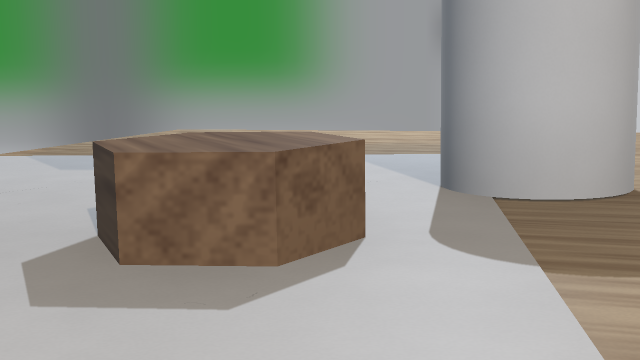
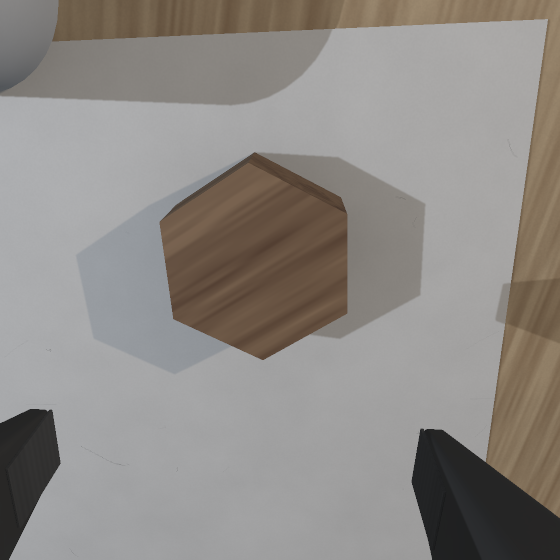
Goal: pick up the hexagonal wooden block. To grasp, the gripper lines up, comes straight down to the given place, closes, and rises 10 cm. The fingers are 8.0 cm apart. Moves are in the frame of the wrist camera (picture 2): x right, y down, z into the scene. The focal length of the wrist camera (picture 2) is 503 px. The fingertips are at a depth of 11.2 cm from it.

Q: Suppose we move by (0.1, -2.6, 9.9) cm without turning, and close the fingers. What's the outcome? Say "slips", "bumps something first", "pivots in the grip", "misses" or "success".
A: success

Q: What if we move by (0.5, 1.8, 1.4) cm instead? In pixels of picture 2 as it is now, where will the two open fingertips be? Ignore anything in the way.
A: (100, 490) and (420, 507)

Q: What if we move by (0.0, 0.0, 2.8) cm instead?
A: (101, 405) and (388, 419)

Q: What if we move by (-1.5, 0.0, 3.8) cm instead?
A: (64, 397) and (331, 410)
